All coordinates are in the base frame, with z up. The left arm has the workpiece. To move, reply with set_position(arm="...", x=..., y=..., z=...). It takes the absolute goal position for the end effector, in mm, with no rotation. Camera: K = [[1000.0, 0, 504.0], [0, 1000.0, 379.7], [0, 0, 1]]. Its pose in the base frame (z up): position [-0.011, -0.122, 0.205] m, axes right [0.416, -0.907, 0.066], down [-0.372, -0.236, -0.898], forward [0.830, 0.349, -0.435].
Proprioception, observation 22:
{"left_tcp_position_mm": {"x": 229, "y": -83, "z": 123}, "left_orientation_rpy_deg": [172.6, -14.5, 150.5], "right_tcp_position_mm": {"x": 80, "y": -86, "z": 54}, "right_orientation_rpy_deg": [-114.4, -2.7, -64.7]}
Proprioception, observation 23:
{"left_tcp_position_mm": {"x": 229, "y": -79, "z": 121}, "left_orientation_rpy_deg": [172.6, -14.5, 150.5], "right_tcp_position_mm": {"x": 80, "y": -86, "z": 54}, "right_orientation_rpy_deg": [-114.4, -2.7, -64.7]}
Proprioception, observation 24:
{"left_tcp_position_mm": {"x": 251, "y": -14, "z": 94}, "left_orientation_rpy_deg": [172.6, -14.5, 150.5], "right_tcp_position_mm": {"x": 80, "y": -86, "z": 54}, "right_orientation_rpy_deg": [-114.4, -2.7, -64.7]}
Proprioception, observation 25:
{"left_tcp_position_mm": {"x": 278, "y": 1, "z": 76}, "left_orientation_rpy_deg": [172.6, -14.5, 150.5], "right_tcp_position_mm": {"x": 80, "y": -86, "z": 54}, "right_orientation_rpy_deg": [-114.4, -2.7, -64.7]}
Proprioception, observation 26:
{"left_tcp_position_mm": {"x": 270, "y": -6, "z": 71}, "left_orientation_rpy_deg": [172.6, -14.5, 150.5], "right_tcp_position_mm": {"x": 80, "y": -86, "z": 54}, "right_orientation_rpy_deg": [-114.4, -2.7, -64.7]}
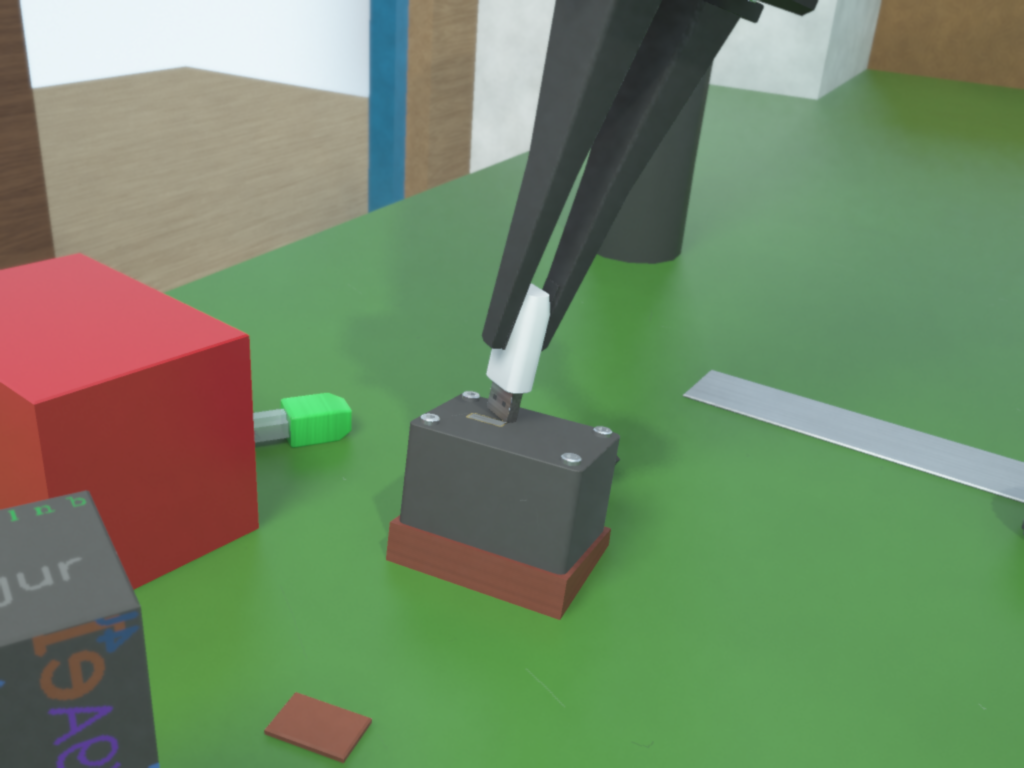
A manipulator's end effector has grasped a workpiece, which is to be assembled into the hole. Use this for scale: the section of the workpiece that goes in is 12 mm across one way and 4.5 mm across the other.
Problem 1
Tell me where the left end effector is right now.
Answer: {"x": 270, "y": -6, "z": 71}
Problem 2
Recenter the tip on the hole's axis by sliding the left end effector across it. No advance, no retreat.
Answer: set_position(arm="left", x=264, y=-3, z=72)
